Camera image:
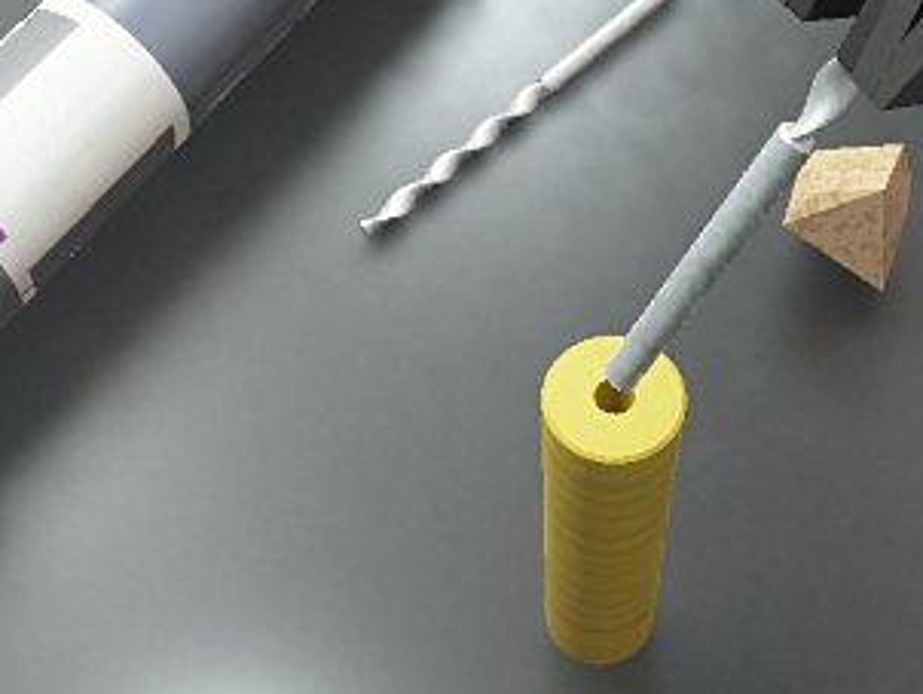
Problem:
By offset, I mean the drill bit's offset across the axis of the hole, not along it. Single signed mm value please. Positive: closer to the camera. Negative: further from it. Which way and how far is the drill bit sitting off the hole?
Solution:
2.1
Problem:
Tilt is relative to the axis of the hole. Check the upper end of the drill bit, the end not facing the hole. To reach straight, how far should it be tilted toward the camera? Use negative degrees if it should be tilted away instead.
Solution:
19°
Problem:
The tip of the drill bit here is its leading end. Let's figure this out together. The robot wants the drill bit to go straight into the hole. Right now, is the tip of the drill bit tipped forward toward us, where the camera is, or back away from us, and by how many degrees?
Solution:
Forward toward us, 19 degrees.
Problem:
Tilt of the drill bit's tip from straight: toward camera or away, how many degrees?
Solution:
Toward, 19°
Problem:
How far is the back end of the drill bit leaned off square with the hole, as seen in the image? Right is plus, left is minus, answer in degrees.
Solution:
26°
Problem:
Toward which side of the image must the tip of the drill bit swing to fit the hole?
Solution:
Right
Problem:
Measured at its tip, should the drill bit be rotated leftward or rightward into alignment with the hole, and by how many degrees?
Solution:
Rightward, 26°
